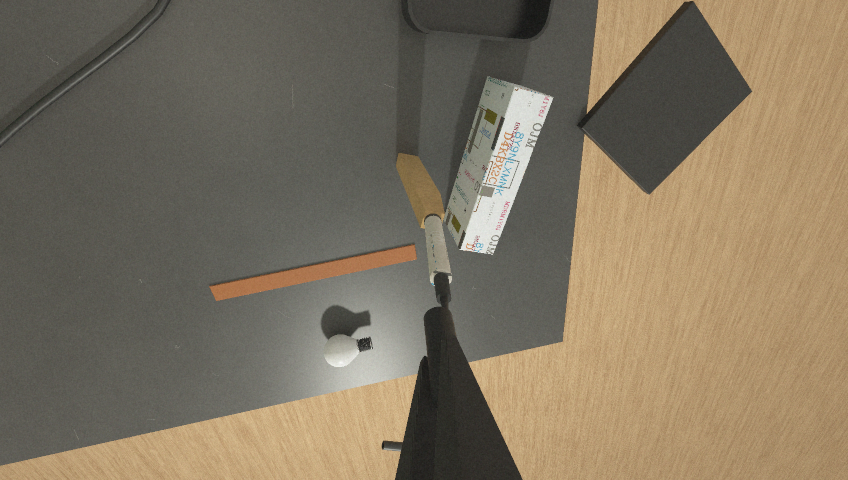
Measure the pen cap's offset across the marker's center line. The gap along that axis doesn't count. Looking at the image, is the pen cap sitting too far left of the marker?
Yes
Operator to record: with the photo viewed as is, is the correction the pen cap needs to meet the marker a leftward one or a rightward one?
Rightward
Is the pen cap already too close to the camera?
Yes
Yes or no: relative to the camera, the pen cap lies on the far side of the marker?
No
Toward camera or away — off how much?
3.0 mm toward the camera.
